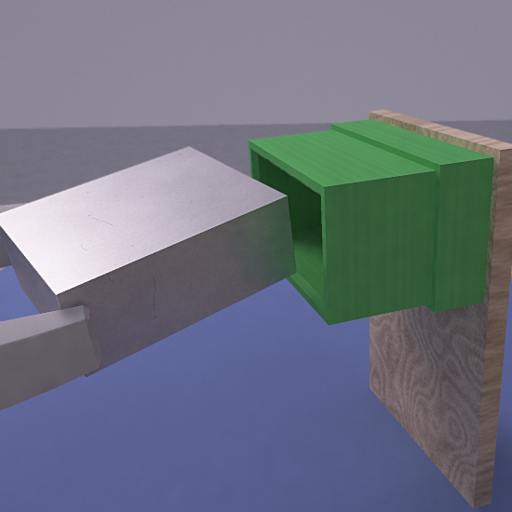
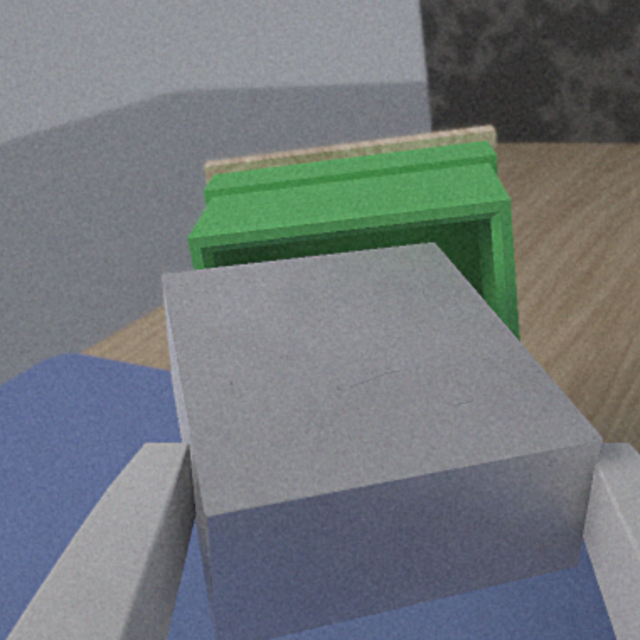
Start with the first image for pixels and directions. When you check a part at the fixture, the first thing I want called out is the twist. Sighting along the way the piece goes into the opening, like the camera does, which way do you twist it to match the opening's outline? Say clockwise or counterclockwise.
counterclockwise
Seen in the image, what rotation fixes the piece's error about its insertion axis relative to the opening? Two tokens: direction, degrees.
anticlockwise 7
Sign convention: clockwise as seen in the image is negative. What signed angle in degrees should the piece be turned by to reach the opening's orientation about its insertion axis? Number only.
7
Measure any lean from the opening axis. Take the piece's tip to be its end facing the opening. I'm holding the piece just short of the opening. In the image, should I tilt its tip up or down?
Down
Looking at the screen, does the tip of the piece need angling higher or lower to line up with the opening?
Lower
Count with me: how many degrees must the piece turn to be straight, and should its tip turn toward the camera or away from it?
13 degrees, toward the camera.
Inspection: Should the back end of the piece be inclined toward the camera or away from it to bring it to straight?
The back end should be inclined 13° away from the camera.
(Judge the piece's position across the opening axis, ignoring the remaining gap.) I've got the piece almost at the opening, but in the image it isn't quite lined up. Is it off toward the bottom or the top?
top
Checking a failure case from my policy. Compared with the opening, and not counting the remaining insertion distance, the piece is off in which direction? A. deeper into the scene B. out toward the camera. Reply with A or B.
A
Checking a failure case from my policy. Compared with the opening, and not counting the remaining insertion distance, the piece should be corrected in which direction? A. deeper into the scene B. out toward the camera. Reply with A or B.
B
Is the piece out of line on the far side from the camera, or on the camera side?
On the far side from the camera, 10 mm.
